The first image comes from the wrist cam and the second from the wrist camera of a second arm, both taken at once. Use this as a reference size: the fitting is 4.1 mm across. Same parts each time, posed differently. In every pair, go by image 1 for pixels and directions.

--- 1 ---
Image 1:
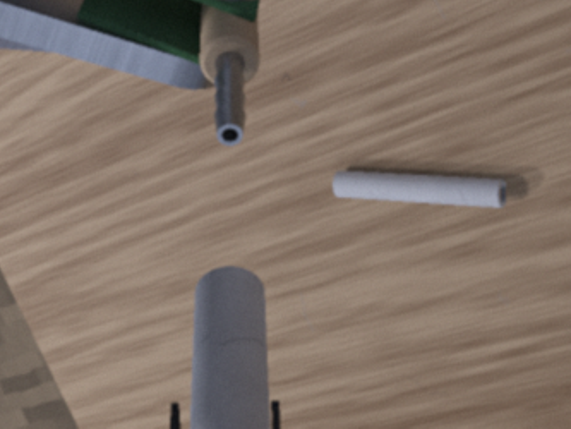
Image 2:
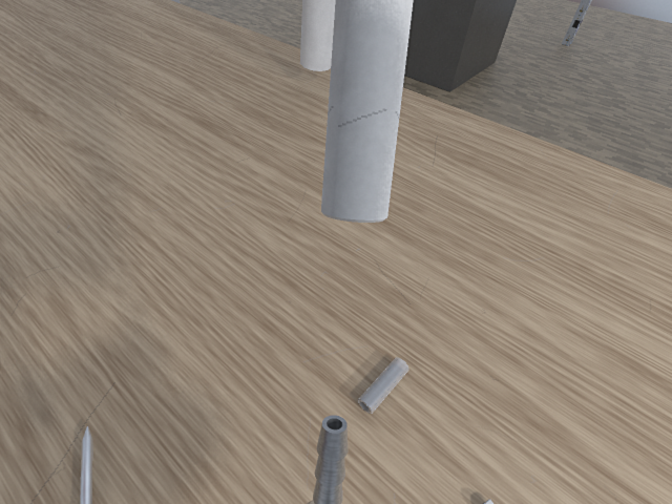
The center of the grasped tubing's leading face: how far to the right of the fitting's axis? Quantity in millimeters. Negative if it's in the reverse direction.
0.0
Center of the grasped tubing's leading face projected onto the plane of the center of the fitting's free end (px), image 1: (229, 135)
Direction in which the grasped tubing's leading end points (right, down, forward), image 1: [0.00, -0.43, 0.90]

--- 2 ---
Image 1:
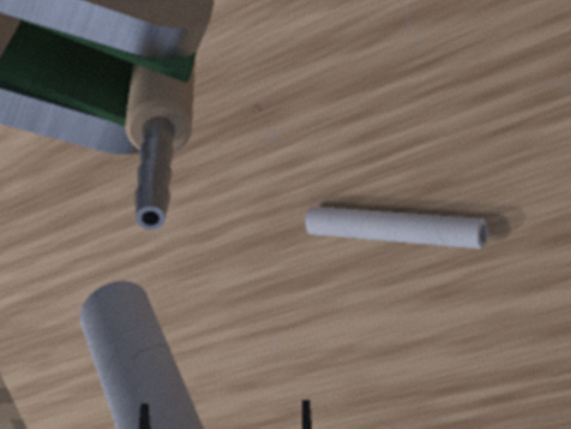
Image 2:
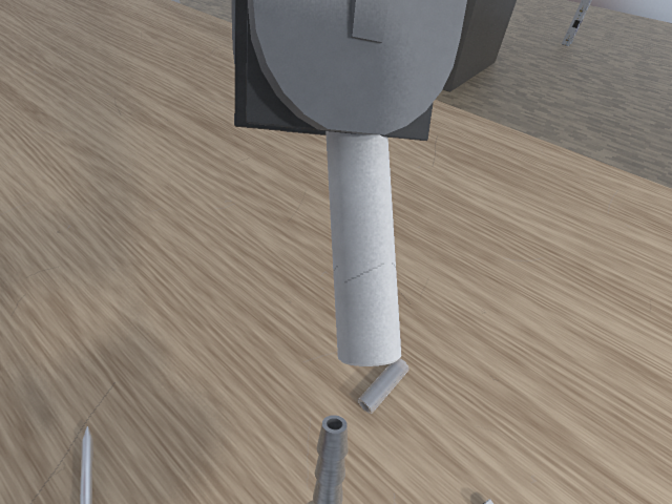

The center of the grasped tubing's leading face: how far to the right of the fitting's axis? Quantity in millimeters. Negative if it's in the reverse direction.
-2.8
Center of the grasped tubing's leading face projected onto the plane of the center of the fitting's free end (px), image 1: (122, 234)
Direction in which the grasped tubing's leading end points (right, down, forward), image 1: [-0.34, -0.38, 0.86]

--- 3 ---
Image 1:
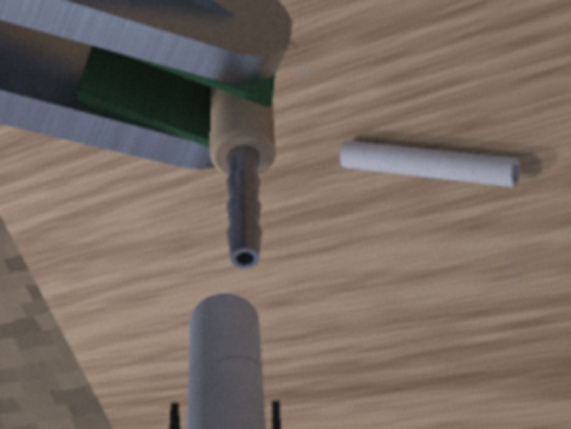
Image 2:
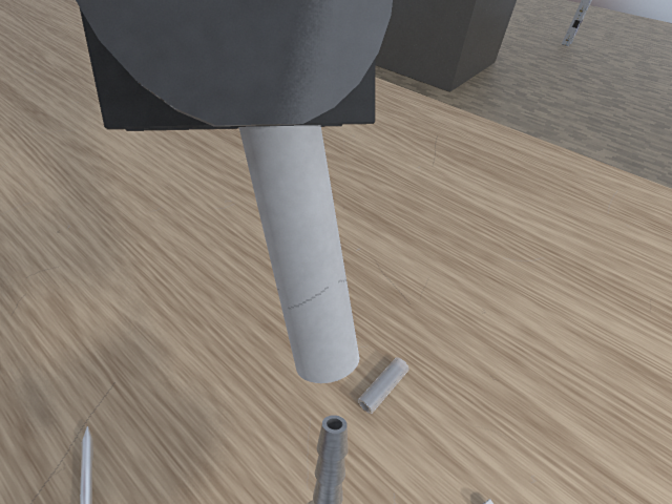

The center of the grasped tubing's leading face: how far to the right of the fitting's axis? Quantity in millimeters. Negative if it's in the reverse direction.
-2.2
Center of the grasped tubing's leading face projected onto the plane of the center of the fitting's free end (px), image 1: (224, 243)
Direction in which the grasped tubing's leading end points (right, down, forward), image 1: [-0.01, -0.30, 0.95]

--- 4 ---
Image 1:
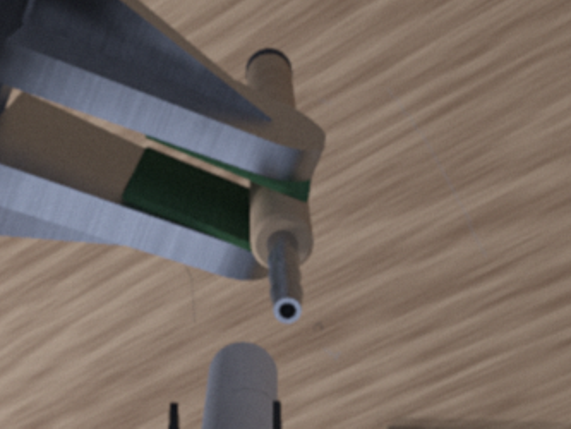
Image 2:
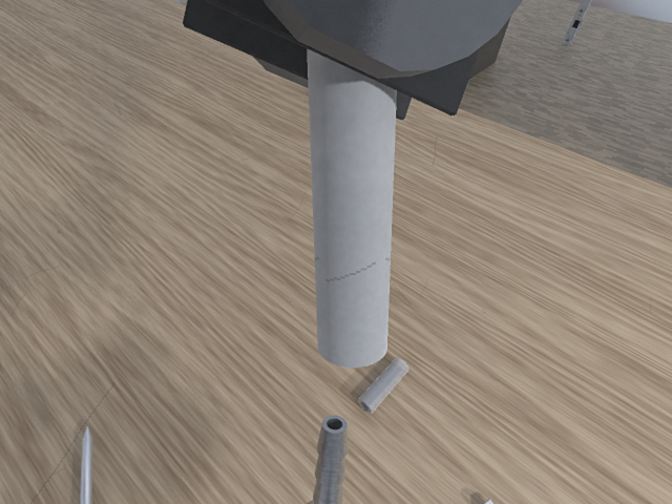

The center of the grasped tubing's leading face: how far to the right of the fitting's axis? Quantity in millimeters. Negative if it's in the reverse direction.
-5.1
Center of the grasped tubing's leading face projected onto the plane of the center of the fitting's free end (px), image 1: (242, 303)
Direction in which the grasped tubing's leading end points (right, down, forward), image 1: [0.04, -0.09, 1.00]

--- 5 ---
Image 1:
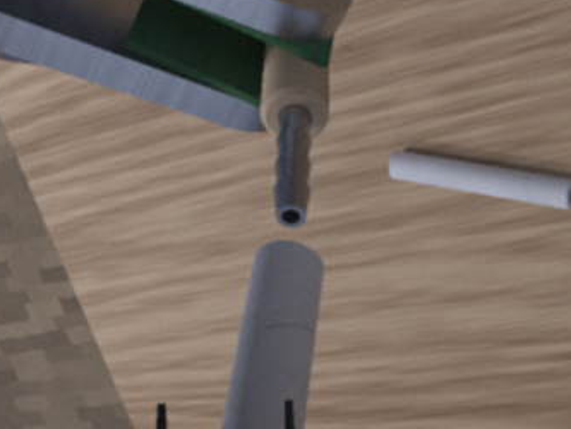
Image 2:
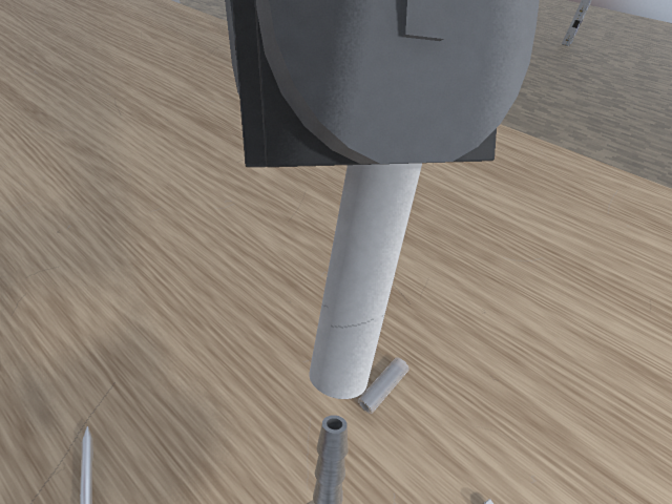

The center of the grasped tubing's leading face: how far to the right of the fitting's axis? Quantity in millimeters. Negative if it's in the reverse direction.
0.0
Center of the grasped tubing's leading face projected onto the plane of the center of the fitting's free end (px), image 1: (290, 215)
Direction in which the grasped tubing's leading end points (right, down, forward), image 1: [0.17, -0.55, 0.82]
